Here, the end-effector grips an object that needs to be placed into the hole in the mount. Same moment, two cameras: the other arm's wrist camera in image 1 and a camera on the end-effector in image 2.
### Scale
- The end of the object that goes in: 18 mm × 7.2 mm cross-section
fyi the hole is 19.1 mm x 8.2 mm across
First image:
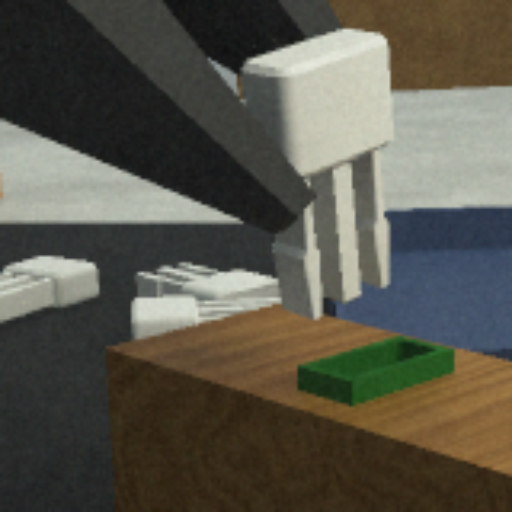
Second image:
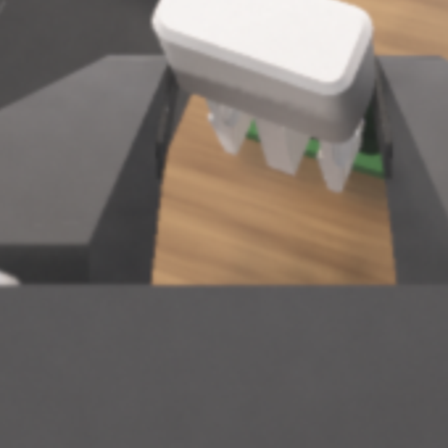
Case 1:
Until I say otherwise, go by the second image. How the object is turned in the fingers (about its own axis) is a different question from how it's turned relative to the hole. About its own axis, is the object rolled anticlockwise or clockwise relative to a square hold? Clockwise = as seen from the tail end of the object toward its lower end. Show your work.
Across its lower end, its midline runs from (235, 126) to (350, 168)
Square in the fingers, that would run from (229, 149) to (354, 144)
So it's rolled about 23° clockwise
=> Clockwise
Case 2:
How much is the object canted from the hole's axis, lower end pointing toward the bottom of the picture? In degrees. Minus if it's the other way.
0
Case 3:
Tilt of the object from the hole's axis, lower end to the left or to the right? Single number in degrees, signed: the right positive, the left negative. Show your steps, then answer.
Lower end at (292, 147)
30 mm back along its center line: (268, 52)
If it were straight, that would be at (222, 56)
The difference has a component of 45.5 px to the right
At about 8.92 px/mm, that's 45.5 / 8.92 = 5.1 mm
Its tail end leans asin(5.1 / 30) = 10° that way, so its lower end points to the left
=> -10
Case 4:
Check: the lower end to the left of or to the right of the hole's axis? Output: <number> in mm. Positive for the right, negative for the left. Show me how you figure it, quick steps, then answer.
Lower end at (292, 147), hole at (325, 112)
Gap along the axis ≈ 8.2 mm
Pushed straight in, it lands at (307, 166)
Its miss has a component of 18.4 px to the left
Scale that way ≈ 7.18 px/mm
Offset = 18.4 / 7.18 = 2.6 mm
=> -2.6
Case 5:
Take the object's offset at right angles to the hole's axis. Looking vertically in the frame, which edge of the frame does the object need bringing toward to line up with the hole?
The top edge
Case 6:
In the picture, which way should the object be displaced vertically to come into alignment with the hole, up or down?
Up
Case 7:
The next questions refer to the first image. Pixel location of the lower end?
(336, 296)
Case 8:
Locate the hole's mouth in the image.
(376, 357)
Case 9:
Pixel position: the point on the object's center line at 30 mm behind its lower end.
(319, 104)
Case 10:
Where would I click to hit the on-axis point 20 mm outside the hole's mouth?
(375, 226)
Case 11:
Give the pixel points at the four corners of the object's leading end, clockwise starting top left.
(281, 308), (357, 273), (390, 284), (314, 320)
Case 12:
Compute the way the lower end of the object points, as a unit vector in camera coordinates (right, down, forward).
[0.09, 0.88, 0.46]
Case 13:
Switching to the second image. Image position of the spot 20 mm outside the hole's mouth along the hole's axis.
(287, 55)
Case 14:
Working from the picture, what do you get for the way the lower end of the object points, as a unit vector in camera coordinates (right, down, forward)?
[0.10, 0.43, 0.90]
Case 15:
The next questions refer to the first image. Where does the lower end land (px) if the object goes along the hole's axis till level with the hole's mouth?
(337, 348)
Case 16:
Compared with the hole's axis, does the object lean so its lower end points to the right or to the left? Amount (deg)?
Right, 4°
